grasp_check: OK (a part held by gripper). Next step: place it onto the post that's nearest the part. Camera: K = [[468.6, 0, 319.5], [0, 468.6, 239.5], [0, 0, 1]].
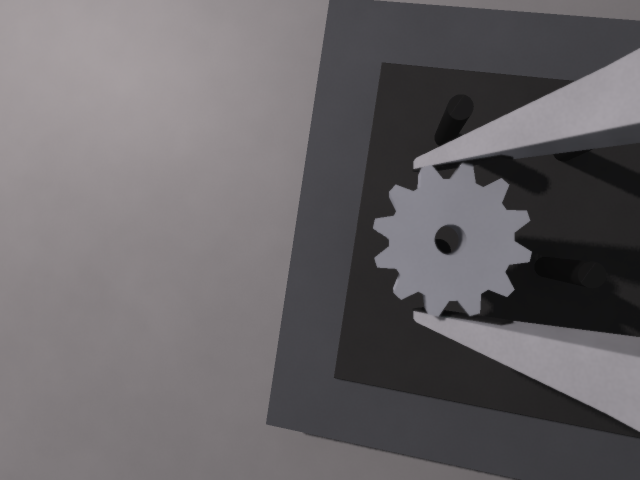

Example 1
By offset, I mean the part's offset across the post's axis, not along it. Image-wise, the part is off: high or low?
High
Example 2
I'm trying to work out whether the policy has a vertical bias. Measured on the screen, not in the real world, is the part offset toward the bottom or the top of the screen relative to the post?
Top
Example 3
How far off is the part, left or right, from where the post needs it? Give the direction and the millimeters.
1 mm right
